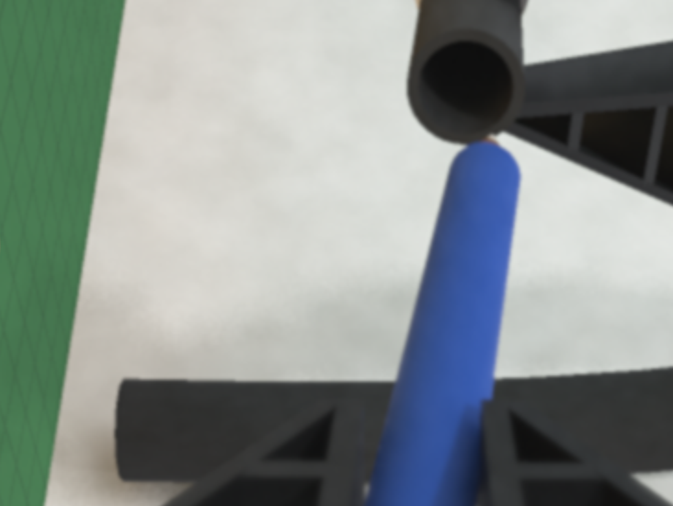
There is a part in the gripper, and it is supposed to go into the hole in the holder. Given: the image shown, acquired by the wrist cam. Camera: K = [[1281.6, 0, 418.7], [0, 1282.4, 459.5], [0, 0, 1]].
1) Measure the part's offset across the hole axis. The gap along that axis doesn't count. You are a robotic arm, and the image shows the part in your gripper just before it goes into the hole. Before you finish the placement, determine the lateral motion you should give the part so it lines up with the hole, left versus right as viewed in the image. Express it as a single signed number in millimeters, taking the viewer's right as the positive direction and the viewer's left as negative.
-3.8 mm
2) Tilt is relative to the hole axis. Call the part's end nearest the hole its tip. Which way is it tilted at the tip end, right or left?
right
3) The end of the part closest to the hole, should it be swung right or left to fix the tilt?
It should be swung left.
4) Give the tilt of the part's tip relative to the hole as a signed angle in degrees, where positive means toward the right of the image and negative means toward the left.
+3.9°
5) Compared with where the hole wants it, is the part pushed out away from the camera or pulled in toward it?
Pushed out
